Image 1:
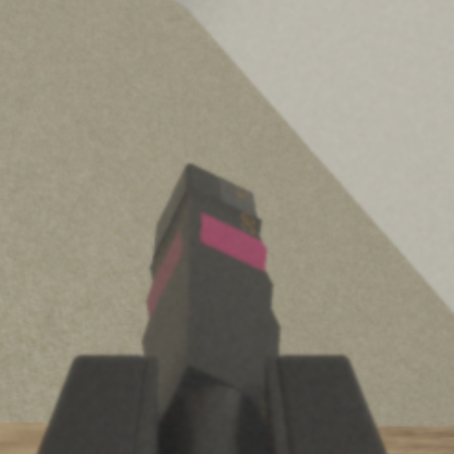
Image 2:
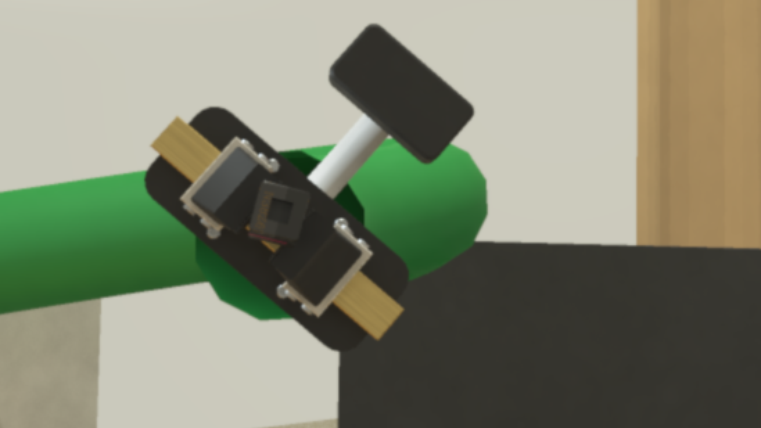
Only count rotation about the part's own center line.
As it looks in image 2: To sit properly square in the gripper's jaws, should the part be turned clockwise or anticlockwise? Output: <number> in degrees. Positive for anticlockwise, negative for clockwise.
-26
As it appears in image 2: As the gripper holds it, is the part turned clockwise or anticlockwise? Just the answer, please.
anticlockwise
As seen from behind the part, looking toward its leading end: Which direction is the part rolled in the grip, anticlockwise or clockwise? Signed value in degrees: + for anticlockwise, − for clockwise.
-26
